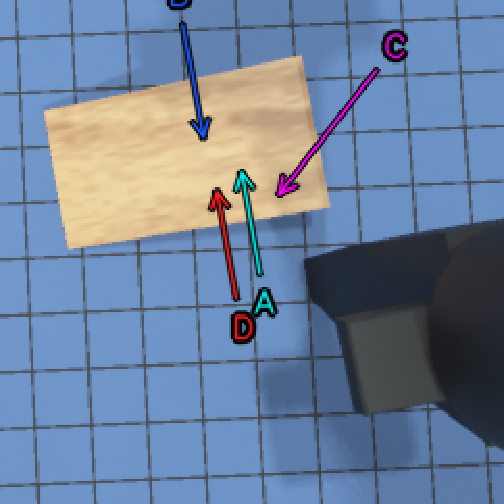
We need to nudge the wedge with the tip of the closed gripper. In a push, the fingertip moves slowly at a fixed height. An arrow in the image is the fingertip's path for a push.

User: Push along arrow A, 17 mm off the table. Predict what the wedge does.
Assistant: It slides, and turns counterclockwise by about 10° (seen from above).
